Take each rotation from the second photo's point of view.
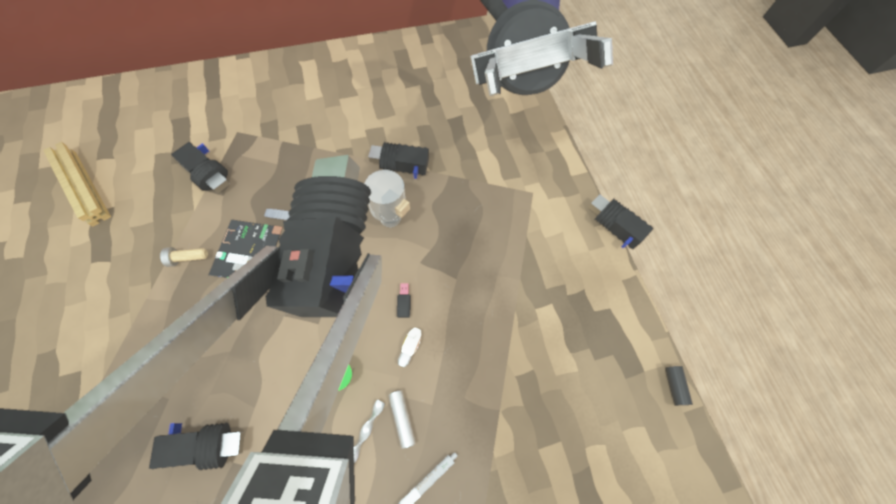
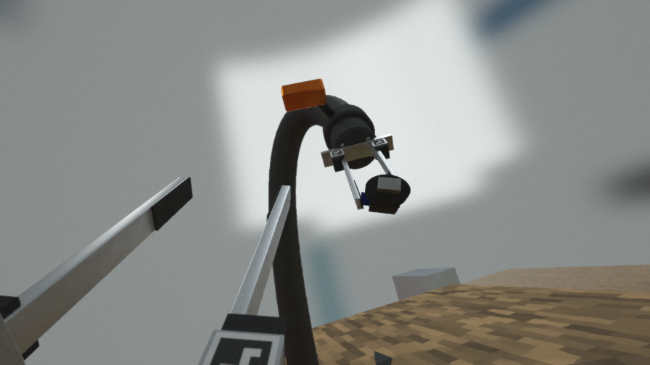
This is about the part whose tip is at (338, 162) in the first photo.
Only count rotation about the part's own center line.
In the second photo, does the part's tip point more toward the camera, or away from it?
toward

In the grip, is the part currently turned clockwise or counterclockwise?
clockwise

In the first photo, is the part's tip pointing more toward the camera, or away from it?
away
